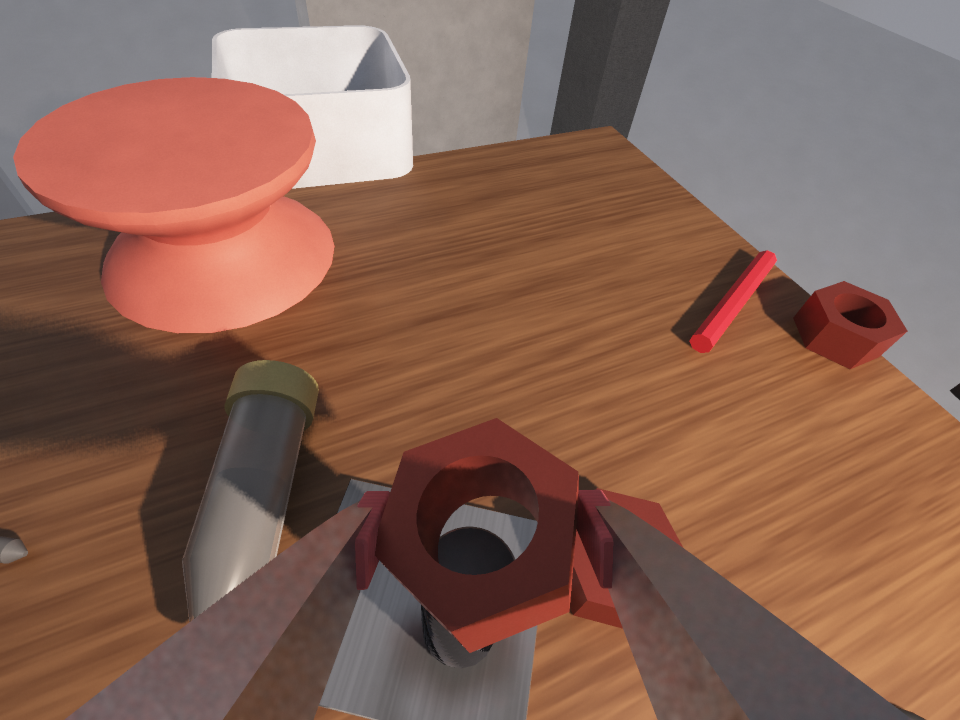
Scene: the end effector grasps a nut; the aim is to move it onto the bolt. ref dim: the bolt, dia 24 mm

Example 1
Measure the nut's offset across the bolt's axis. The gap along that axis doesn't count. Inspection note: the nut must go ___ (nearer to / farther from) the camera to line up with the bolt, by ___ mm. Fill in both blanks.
Nearer to, 5.9 mm

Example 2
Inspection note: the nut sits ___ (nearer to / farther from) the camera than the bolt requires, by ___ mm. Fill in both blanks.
Farther from, 5.9 mm

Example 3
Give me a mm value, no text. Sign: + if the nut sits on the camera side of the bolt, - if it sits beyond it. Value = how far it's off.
-5.9

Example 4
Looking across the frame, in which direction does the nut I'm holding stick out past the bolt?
To the right.

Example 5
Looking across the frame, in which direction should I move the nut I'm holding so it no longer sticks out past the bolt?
To the left.

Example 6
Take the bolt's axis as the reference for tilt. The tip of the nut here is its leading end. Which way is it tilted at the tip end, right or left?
right

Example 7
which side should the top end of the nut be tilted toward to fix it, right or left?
right

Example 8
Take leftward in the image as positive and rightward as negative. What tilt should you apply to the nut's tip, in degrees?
12°
